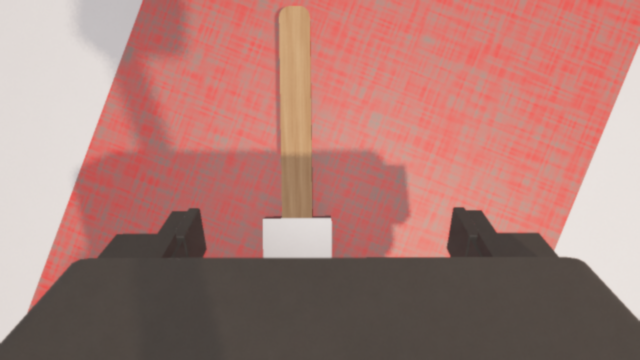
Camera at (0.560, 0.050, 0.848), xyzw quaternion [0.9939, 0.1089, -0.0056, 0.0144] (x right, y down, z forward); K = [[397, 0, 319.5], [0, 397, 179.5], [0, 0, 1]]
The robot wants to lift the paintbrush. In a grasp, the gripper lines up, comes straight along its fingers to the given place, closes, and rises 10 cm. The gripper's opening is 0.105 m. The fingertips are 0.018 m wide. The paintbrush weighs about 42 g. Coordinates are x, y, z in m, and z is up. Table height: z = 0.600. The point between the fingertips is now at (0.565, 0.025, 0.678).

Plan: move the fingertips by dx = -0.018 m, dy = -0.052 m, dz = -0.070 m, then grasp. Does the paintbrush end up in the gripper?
Yes

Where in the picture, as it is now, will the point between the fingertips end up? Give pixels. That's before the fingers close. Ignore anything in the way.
(278, 288)

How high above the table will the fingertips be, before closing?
0.009 m

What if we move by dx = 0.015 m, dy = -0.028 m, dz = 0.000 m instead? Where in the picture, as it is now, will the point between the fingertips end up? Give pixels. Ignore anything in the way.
(345, 300)

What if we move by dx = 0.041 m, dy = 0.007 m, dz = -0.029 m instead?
(409, 223)

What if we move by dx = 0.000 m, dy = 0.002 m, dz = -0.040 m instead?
(326, 213)

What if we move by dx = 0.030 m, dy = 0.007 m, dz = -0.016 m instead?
(393, 222)

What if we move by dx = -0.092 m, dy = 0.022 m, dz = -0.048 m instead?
(171, 140)

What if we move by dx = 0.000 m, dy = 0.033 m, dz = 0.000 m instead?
(342, 153)

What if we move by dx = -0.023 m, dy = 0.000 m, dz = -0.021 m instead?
(279, 211)
